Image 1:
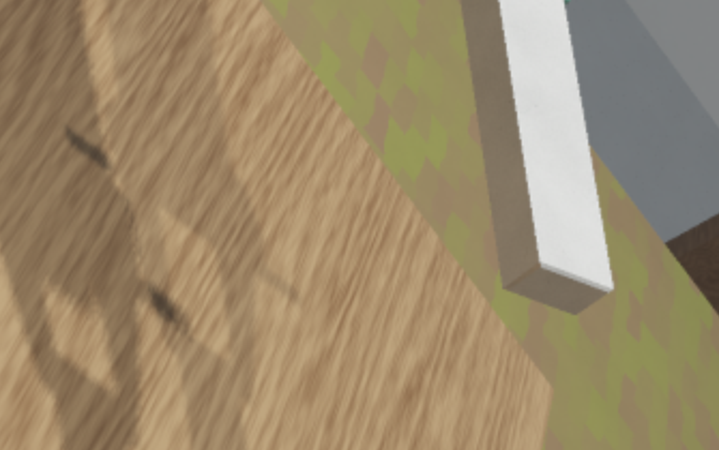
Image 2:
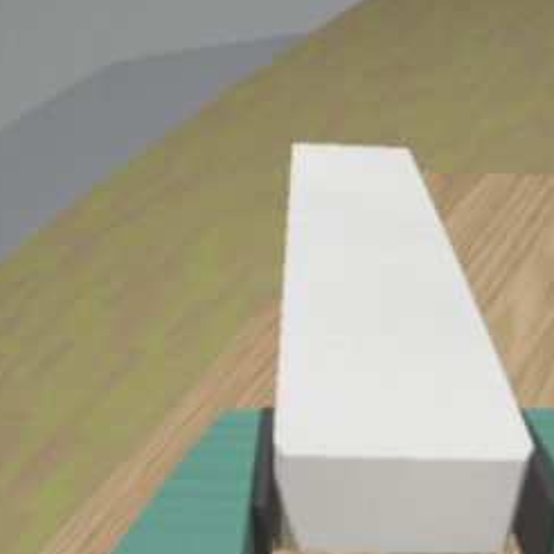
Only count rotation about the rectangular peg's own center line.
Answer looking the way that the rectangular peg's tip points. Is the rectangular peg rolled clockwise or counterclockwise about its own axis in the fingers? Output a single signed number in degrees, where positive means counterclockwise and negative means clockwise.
-2
